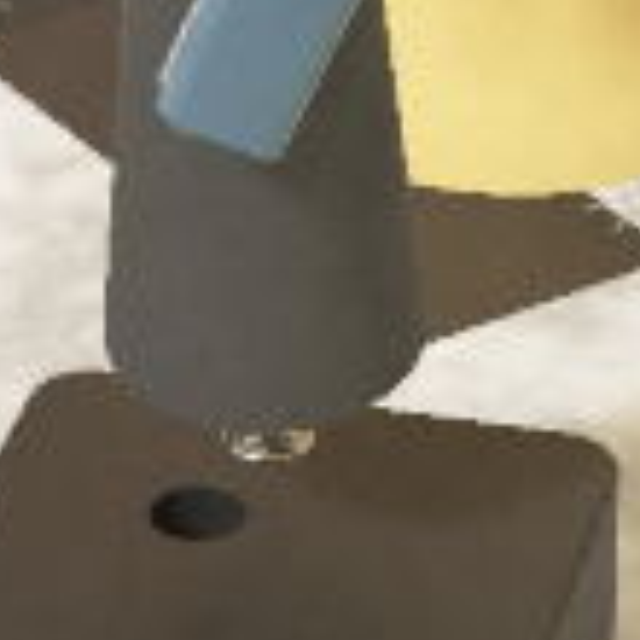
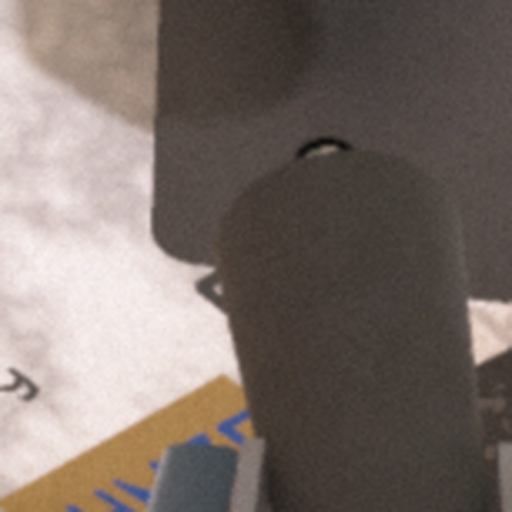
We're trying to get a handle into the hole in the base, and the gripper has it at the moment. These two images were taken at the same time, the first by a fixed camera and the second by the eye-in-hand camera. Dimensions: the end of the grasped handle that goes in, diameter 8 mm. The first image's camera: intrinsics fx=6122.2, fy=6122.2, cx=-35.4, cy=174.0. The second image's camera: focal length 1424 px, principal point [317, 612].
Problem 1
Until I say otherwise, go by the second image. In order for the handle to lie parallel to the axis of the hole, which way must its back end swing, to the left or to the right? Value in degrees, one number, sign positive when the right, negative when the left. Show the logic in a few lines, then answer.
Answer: Leading end at [325, 173]
30 mm back along its center line: [358, 374]
If it were straight, that would be at [312, 375]
The difference has a component of 45.8 px to the right
At about 9.71 px/mm, that's 45.8 / 9.71 = 4.7 mm
Its back end leans asin(4.7 / 30) = 9° that way, so its leading end points to the left
So: -9

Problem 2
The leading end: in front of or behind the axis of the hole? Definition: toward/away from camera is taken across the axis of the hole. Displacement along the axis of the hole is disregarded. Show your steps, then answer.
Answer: The second image: leading end at [325, 173], hole at [327, 165]
The first image: leading end at [269, 434], hole at [197, 513]
Let g be the gap along the axis, d the offset away from the second image's camera, and s the offset to the right in the second image
s ≈ -0.2 mm
In the second image it looks 0.9 mm out along the axis: 0.66 g + 0.75 d = 0.9
In the first image it looks 6.2 mm across the axis (right is positive): -0.98 d - 0.19 s = 6.2
Solving: g = 8.5 mm, d = -6.3 mm
So: In front
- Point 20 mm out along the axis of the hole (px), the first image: [194, 314]
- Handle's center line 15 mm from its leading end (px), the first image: [264, 299]
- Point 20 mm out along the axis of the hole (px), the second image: [320, 287]
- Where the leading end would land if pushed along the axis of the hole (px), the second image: [328, 123]
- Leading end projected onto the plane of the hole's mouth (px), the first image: [270, 518]

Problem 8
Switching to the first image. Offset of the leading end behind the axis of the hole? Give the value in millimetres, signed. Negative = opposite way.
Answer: -0.9

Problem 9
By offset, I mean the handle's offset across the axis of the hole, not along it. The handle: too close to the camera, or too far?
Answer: Too close
